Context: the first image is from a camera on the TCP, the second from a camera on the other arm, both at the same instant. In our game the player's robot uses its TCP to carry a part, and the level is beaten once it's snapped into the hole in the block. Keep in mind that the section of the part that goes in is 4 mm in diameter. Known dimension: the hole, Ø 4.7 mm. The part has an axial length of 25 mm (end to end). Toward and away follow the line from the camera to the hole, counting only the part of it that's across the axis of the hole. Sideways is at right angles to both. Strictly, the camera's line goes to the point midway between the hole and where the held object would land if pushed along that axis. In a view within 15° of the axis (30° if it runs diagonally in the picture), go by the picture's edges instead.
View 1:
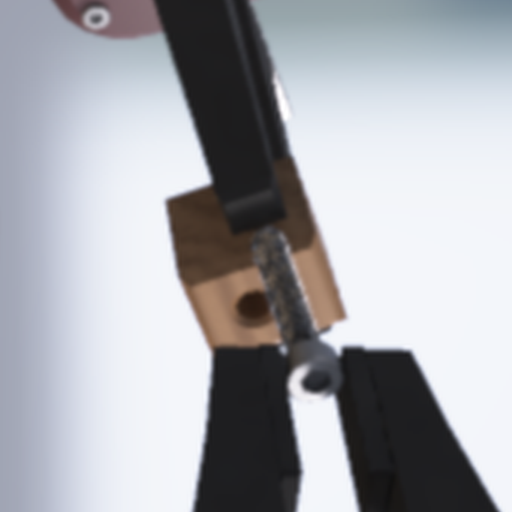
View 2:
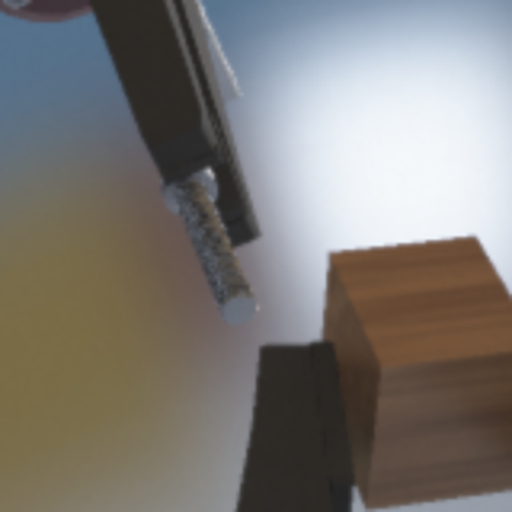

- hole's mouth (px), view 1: (255, 308)
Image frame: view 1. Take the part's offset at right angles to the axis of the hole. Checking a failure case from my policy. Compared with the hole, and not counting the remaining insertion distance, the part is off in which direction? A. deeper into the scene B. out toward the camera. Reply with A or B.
B
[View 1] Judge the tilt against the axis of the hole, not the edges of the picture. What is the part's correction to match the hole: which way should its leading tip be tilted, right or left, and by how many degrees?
Right, 3 degrees
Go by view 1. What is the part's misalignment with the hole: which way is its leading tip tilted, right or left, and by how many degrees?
Left, 3 degrees
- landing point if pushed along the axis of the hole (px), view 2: (253, 349)
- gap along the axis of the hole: 6.2 mm
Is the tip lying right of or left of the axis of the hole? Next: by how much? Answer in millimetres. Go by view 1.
3.2 mm right
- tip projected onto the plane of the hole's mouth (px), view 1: (259, 209)
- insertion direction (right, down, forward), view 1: [-0.04, -0.55, 0.84]
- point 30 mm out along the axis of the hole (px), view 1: (295, 483)
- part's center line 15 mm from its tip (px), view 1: (294, 320)
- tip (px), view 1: (267, 240)
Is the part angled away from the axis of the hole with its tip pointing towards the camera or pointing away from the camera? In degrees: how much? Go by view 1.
1° away
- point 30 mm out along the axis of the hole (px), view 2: (311, 130)
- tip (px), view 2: (239, 310)
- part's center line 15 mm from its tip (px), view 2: (205, 229)
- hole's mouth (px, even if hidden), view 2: (393, 296)
